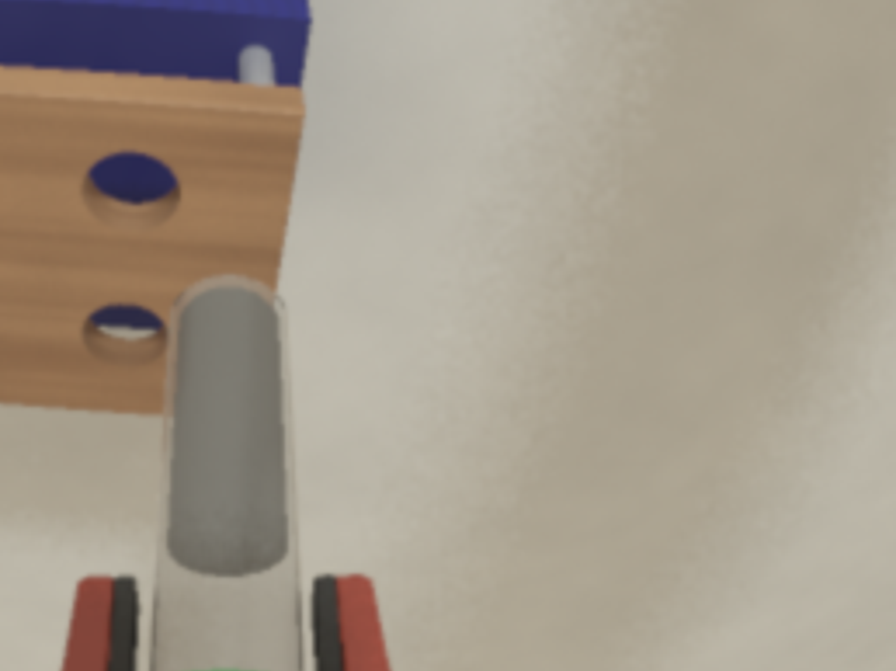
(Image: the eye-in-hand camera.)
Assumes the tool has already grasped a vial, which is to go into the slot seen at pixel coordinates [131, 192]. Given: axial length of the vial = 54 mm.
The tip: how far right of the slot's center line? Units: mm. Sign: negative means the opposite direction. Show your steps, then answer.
Tip at (229, 313), slot at (131, 192)
Gap along the axis ≈ 33.3 mm
Pushed straight in, it lands at (227, 147)
Its miss has a component of 93.3 px right
Scale that way ≈ 7.19 px/mm
Offset = 93.3 / 7.19 = 13.0 mm
Answer: 13.0
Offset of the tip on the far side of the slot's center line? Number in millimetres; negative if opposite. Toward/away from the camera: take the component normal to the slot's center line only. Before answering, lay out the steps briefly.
Tip at (229, 313), slot at (131, 192)
Gap along the axis ≈ 33.3 mm
Pushed straight in, it lands at (227, 147)
Its miss has a component of 50.9 px toward the camera
Scale that way ≈ 5.91 px/mm
Offset = 50.9 / 5.91 = 8.6 mm
Answer: -8.6
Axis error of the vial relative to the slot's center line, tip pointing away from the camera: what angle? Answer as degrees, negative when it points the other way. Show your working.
If it were straight, the vial would be seen about 43° from end-on
It's seen about 46° from end-on
Its back end leans 46 - 43 = 3° away from the camera, so its tip points toward the camera
Answer: -3
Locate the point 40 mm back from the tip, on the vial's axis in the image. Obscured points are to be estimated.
(226, 645)
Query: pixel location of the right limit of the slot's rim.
(180, 195)
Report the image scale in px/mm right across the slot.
7.0
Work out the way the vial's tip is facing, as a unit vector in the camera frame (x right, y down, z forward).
[0.00, -0.64, 0.76]
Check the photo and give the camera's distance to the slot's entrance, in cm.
14.4 cm
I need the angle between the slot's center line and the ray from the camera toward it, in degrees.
36°
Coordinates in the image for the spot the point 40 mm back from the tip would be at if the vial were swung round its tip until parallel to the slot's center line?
(233, 633)
